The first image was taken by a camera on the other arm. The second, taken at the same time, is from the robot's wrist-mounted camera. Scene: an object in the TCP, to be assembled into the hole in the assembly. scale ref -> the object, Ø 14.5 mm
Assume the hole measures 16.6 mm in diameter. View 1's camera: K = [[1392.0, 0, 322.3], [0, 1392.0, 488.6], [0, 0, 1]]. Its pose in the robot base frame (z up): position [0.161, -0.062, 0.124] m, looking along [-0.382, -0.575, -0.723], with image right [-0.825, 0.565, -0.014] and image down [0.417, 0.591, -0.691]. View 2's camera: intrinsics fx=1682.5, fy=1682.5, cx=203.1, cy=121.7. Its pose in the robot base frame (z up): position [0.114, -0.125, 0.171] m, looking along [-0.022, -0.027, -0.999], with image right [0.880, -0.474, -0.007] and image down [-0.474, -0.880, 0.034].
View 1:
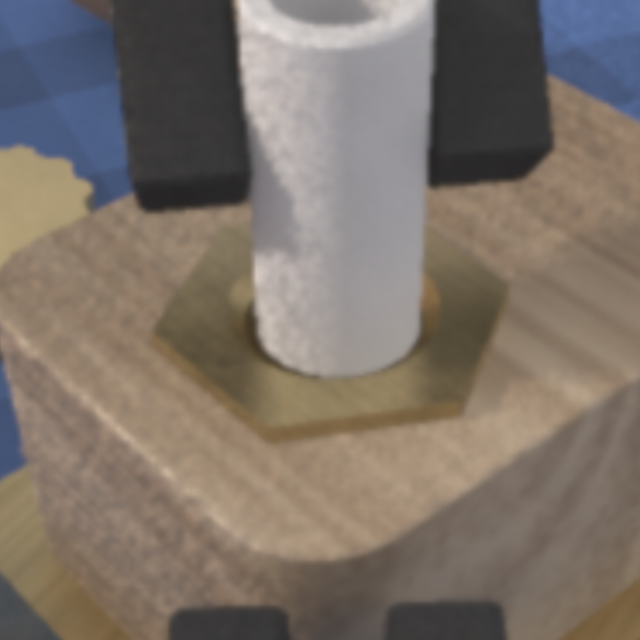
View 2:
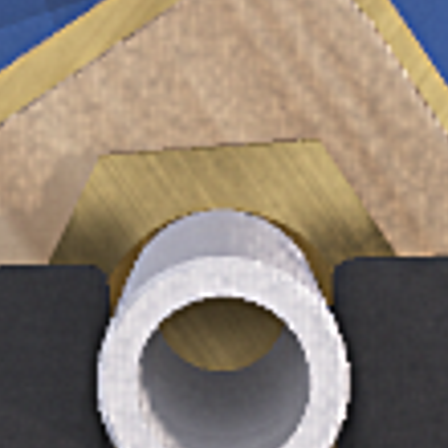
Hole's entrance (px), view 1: (333, 307)
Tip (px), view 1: (338, 323)
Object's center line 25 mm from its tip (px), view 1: (336, 69)
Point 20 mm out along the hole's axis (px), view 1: (331, 112)
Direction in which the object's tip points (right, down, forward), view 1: [0.01, 0.69, 0.72]
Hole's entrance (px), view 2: (223, 337)
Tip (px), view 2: (221, 305)
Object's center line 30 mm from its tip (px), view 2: (222, 379)
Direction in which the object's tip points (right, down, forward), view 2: [0.01, -0.03, 1.00]
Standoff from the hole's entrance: 0 mm
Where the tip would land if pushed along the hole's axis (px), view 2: (221, 304)
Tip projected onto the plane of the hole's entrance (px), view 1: (338, 324)
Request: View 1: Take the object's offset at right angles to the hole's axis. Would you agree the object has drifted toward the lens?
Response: Yes
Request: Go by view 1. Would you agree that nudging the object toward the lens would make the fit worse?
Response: Yes
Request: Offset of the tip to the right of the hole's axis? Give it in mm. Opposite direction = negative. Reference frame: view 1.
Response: 0
